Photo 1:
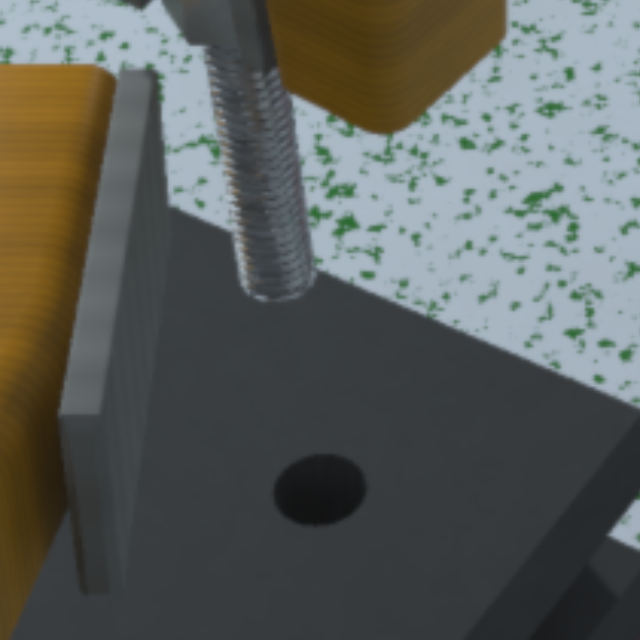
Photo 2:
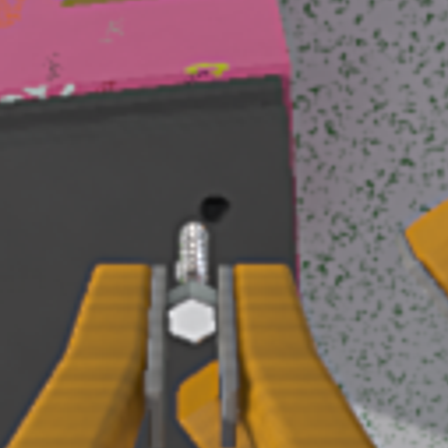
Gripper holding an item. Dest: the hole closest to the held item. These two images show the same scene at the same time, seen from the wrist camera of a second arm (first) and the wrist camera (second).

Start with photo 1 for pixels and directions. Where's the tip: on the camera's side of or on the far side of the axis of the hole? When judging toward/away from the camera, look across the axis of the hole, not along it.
Far side
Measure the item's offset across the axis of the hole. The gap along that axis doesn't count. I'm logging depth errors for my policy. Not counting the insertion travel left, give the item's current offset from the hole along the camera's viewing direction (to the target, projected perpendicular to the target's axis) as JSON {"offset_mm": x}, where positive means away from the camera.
{"offset_mm": 4.2}
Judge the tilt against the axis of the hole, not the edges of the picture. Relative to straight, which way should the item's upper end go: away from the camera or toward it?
Its upper end should go toward the camera.
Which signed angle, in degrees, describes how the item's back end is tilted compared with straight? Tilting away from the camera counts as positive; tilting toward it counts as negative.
+1.5°
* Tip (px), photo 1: x=278, y=278
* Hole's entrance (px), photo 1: x=320, y=489
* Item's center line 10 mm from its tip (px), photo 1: x=256, y=131
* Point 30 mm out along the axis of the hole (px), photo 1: x=246, y=68
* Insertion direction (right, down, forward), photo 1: [0.08, 0.72, 0.69]
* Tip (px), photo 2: x=193, y=235
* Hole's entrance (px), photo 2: x=215, y=209
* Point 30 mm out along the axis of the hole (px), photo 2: x=219, y=323
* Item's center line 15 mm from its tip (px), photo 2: x=192, y=291
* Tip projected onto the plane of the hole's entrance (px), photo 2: x=193, y=194
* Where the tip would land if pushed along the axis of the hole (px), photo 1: x=306, y=432
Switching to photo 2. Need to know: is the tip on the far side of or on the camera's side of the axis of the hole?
Camera's side
